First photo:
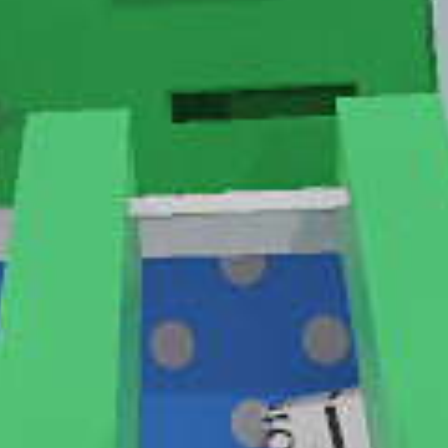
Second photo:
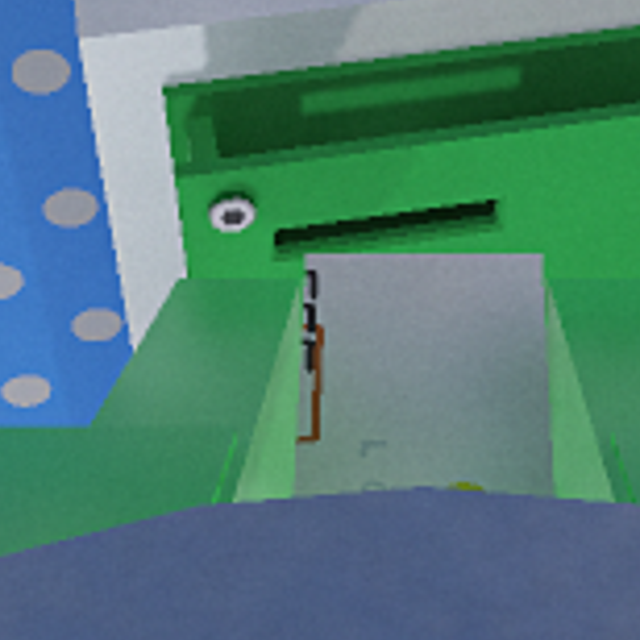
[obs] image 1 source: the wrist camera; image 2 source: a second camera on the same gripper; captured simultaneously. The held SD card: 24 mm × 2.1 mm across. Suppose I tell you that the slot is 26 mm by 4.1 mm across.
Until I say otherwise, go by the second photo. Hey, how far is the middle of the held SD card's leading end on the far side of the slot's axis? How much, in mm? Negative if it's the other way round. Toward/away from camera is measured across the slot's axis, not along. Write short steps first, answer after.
Leading end at [423, 259], slot at [388, 230]
Gap along the axis ≈ 17.1 mm
Pushed straight in, it lands at [392, 145]
Its miss has a component of 80.7 px towards the camera
Scale that way ≈ 6.24 px/mm
Offset = 80.7 / 6.24 = 12.9 mm
=> -12.9
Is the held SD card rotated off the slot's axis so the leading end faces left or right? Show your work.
Leading end at [423, 259]
20 mm back along its center line: [423, 418]
If it were straight, that would be at [465, 411]
The difference has a component of 42.3 px left
At about 10.48 px/mm, that's 42.3 / 10.48 = 4.0 mm
Its tail end leans asin(4.0 / 20) = 12° that way, so its leading end points right
=> Right
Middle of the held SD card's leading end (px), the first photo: [238, 206]
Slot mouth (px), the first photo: [261, 103]
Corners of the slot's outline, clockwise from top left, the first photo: [169, 93], [354, 83], [356, 114], [170, 123]
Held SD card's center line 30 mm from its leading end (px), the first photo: [238, 202]
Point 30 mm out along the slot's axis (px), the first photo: [215, 96]
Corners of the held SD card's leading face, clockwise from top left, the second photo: [306, 252], [541, 252], [540, 266], [307, 266]
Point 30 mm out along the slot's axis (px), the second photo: [442, 437]
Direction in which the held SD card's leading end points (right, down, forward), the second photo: [0.00, -0.77, 0.63]
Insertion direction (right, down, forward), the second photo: [-0.20, -0.74, 0.65]
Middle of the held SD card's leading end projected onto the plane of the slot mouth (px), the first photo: [263, 202]
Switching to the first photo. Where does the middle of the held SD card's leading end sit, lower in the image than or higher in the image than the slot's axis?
Lower
